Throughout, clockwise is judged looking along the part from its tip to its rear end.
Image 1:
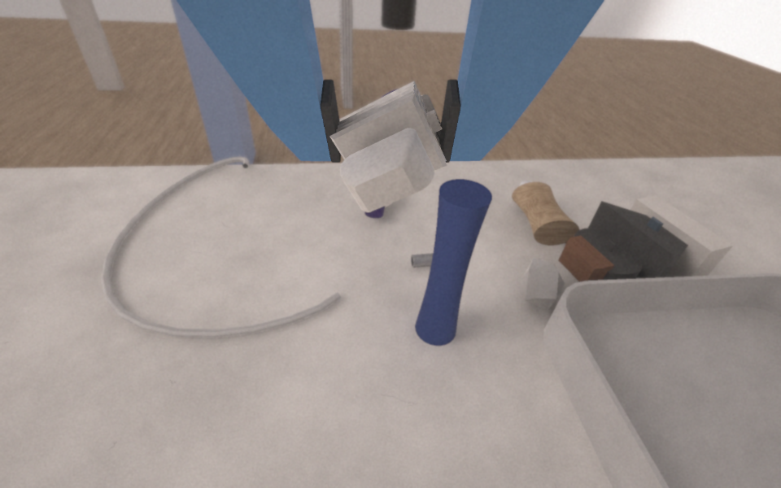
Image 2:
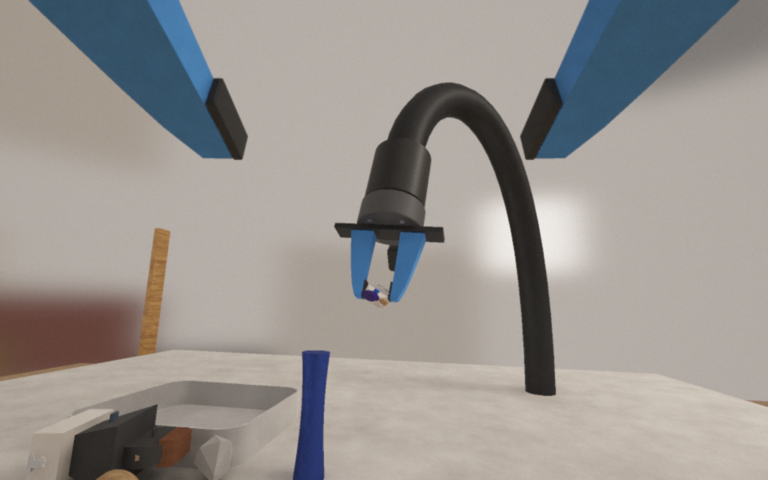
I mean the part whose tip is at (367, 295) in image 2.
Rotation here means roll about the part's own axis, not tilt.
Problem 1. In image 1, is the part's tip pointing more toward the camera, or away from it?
Away
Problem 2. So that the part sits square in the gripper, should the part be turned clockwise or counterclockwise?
Counterclockwise
